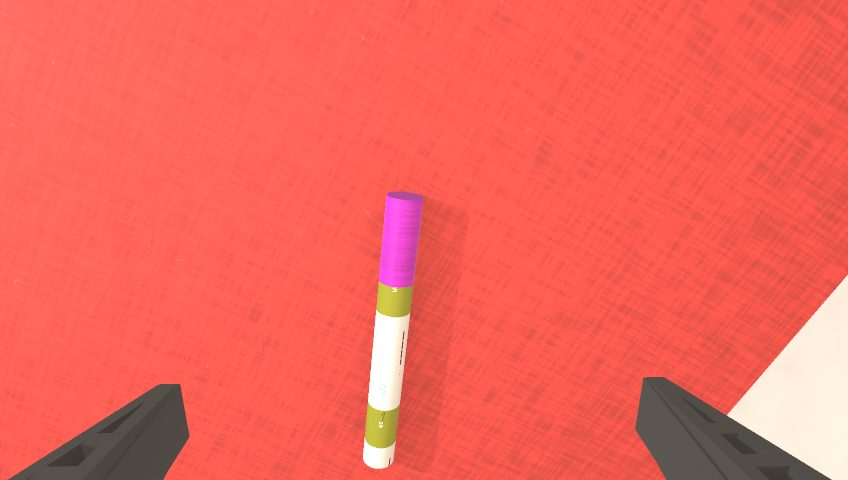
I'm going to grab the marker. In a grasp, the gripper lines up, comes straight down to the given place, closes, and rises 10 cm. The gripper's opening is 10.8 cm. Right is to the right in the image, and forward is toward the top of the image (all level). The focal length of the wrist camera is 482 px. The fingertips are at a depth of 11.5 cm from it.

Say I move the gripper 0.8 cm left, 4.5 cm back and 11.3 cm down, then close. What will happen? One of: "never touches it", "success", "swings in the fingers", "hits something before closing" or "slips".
success

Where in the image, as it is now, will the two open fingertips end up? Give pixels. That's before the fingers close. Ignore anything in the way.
(286, 340) and (506, 337)

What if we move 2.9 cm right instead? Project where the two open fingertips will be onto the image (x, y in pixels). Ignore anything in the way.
(308, 408) and (756, 401)

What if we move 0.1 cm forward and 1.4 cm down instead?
(209, 371) and (615, 366)

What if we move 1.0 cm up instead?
(165, 439) and (658, 430)

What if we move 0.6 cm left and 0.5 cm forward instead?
(154, 393) and (614, 386)

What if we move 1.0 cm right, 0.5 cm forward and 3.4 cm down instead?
(266, 323) and (623, 319)

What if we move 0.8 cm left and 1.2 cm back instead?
(160, 453) and (601, 445)

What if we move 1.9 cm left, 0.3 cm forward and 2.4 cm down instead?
(153, 348) and (536, 343)
